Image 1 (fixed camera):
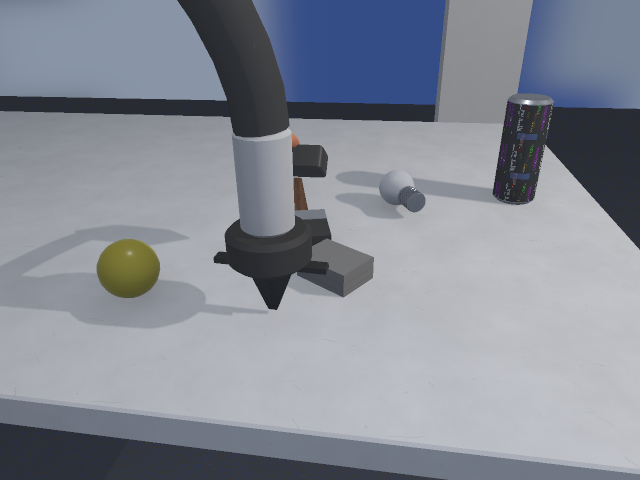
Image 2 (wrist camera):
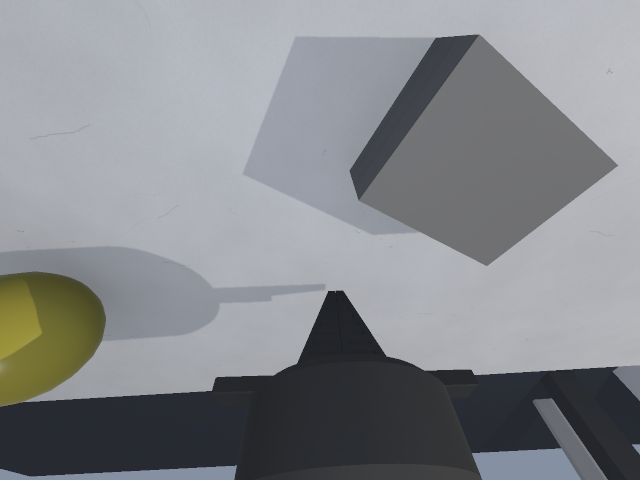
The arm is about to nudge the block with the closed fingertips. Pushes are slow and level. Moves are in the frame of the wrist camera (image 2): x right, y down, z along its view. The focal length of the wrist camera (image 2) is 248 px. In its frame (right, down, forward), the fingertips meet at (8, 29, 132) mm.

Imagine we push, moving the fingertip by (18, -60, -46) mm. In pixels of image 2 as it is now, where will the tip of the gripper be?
(394, 149)

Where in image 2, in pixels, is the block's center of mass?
(465, 168)

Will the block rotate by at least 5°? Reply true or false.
true
